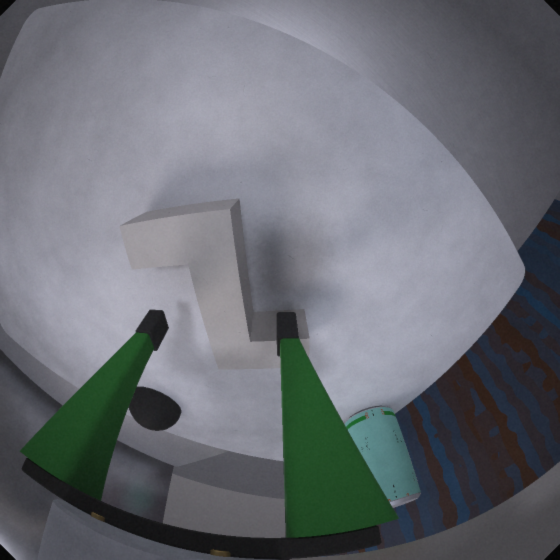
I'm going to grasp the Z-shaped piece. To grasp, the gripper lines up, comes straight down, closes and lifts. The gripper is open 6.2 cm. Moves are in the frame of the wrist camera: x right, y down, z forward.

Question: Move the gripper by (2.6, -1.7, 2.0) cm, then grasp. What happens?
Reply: A finger hits the Z-shaped piece on the way in.

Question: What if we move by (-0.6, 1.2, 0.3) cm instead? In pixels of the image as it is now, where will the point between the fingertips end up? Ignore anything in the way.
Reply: (210, 341)

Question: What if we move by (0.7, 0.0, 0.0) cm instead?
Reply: (232, 321)

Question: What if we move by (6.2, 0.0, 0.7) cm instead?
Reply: (331, 319)
